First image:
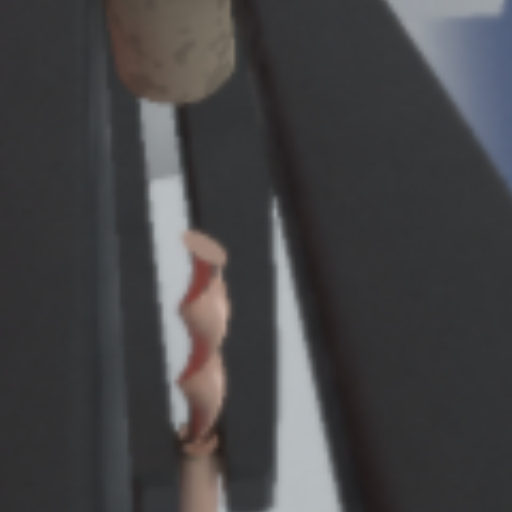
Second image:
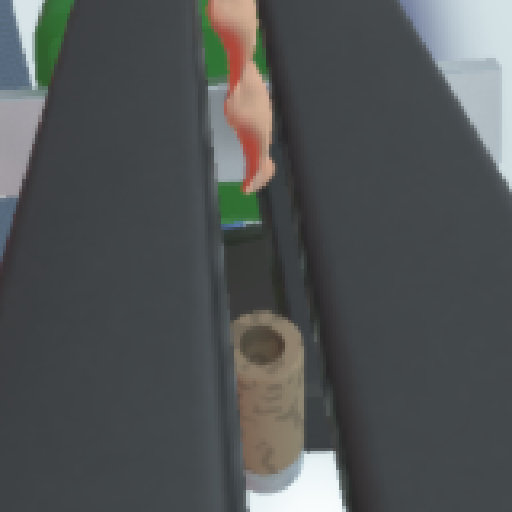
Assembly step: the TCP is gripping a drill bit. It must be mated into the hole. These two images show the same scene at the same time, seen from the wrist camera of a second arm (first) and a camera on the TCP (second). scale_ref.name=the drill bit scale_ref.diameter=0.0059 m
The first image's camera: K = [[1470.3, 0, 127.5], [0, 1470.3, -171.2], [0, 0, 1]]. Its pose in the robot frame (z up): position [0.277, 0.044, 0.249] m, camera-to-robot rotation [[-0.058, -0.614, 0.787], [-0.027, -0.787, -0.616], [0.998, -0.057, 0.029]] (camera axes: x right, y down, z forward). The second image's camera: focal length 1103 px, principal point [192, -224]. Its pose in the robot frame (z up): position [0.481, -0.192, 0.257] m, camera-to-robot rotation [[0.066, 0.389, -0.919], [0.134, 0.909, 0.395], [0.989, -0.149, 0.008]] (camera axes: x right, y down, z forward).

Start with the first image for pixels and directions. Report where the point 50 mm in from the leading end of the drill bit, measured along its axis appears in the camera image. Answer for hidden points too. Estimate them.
[196, 486]
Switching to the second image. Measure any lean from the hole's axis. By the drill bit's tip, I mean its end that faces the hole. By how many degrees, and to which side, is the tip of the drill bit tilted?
6° to the right
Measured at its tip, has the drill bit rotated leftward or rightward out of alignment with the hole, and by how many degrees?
Rightward, 6°
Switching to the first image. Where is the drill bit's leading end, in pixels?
[203, 247]
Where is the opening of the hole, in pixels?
[176, 61]
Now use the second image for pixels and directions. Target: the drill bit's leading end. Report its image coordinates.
[258, 178]
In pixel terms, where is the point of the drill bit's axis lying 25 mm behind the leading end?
[232, 15]
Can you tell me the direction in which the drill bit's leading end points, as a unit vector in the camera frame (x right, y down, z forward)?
[0.15, 0.91, 0.39]
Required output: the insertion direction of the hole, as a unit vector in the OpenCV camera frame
[0.04, 0.92, 0.39]
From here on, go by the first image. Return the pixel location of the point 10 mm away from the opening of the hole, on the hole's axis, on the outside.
[186, 129]
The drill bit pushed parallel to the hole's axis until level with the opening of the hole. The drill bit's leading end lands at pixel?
[176, 61]
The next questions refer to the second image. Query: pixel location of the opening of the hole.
[261, 344]
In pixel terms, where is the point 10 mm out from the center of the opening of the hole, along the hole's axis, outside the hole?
[260, 290]
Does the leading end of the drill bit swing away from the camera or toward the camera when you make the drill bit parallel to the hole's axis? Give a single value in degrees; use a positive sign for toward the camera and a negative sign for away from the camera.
0
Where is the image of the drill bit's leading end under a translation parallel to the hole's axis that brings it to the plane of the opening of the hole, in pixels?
[262, 344]
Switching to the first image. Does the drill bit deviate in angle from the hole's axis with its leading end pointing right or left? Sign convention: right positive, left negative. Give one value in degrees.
6
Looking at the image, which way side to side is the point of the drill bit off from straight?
Right
